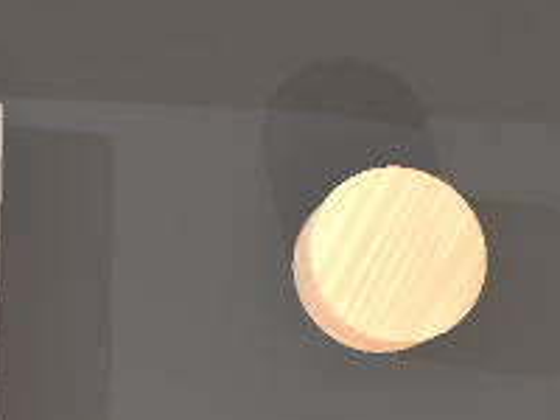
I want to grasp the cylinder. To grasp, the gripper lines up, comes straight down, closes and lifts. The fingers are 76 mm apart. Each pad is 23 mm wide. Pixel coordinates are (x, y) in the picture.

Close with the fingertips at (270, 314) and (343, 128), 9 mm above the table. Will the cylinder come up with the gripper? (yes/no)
no
